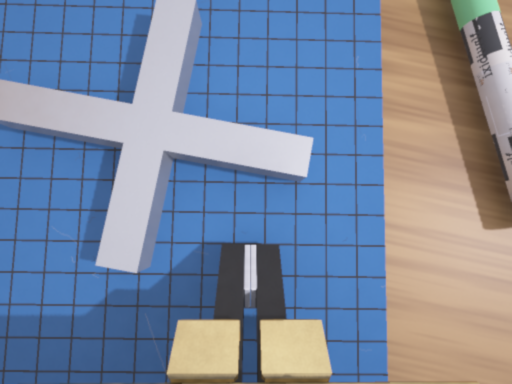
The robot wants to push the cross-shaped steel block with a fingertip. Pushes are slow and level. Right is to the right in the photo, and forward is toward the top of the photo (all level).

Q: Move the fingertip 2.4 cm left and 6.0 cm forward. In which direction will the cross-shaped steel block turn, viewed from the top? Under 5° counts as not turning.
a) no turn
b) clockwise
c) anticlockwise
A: c

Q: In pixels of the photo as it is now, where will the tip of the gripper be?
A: (198, 122)
